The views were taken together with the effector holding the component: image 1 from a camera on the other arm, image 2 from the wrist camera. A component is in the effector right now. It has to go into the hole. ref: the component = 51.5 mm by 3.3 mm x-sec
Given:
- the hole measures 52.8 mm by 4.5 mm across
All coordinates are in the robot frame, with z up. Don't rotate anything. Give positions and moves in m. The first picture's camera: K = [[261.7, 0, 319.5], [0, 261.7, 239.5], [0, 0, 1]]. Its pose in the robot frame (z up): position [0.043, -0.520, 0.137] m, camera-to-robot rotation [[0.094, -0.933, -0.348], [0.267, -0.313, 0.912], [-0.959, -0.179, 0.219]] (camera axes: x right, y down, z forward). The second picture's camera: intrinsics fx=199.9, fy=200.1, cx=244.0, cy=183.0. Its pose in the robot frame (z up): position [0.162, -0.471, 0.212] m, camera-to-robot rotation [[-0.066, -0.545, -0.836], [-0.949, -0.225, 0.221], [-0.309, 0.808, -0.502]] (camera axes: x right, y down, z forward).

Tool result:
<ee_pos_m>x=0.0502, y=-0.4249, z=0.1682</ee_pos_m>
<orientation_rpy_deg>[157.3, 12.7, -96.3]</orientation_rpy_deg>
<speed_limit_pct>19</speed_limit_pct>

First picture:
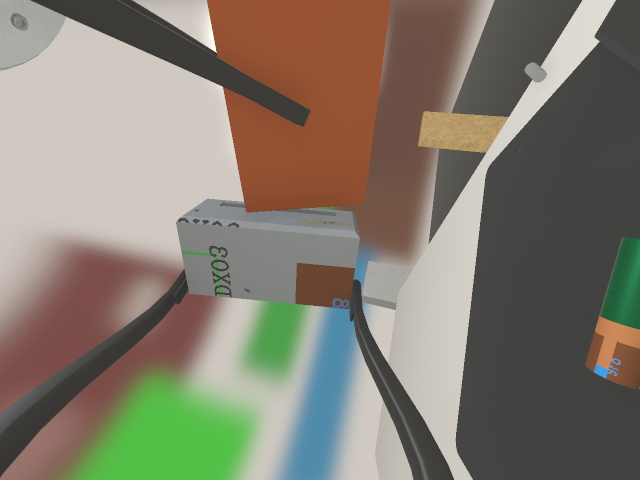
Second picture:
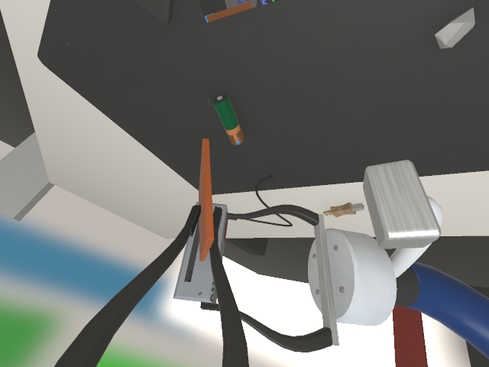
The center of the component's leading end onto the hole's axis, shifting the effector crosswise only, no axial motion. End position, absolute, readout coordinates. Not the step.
x=0.0502, y=-0.4258, z=0.1811
